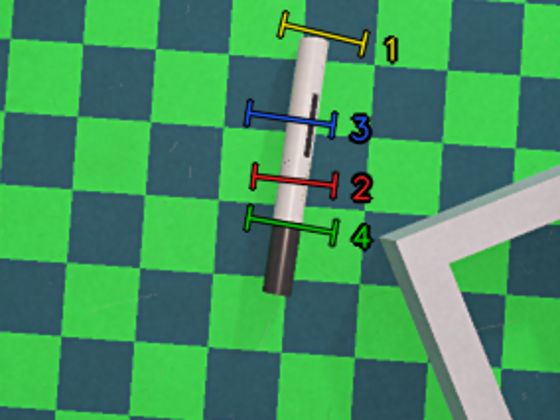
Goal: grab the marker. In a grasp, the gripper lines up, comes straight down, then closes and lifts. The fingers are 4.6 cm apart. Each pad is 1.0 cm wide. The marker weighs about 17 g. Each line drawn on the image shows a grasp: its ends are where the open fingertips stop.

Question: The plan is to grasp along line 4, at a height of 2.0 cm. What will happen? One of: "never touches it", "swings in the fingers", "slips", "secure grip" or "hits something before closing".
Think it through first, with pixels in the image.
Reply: Open fingertips: (248, 218) and (334, 232)
Way in: clear.
Between the pads: nothing. They close 0.4 cm short of it.
Answer: never touches it
